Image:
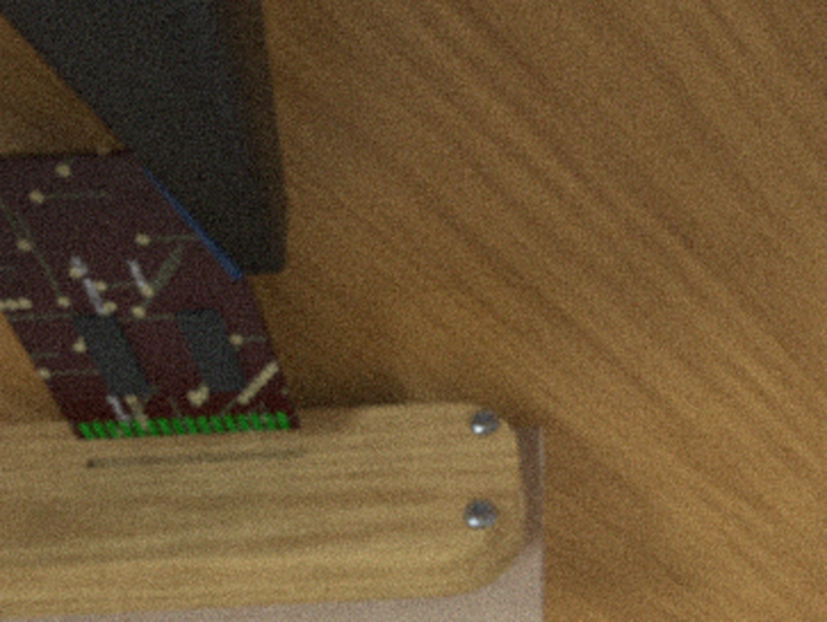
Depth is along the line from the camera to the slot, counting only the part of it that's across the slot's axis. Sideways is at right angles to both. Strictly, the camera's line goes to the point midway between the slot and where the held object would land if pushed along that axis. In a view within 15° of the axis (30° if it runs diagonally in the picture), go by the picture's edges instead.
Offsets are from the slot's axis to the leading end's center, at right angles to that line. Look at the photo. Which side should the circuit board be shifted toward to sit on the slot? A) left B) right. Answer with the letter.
A
